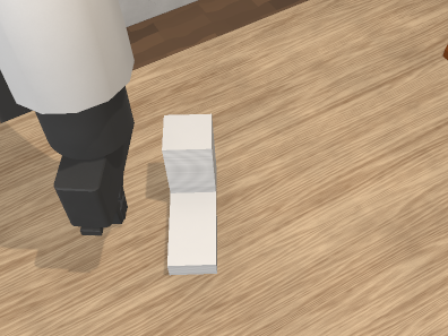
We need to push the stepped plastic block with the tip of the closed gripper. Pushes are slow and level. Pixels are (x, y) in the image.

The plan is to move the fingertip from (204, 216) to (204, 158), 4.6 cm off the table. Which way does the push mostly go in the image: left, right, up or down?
up

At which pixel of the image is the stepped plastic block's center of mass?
(191, 181)

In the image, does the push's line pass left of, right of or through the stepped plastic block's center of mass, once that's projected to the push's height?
Right of it

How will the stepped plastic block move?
It slides, and turns counterclockwise by about 20° (seen from above).
